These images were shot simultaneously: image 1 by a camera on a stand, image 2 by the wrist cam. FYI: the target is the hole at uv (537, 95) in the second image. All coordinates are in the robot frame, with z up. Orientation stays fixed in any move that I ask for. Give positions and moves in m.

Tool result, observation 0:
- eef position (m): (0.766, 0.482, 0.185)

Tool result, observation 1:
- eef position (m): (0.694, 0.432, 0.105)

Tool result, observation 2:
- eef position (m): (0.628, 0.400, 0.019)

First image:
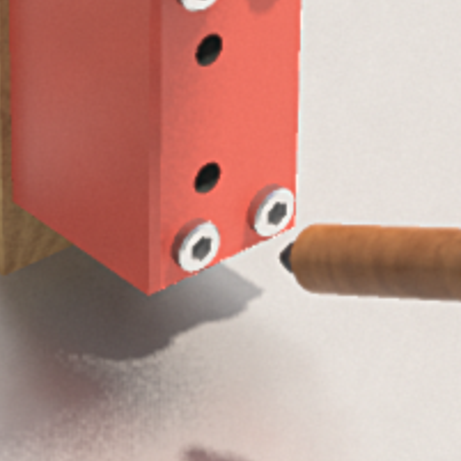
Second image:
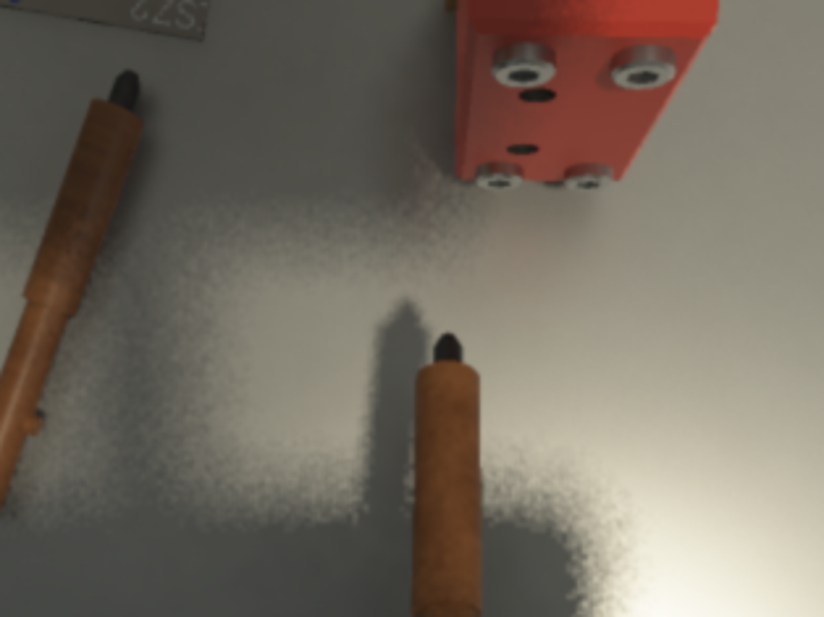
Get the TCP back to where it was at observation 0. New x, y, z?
(0.766, 0.482, 0.185)
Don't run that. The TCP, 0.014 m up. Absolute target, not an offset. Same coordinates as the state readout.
(0.628, 0.400, 0.033)
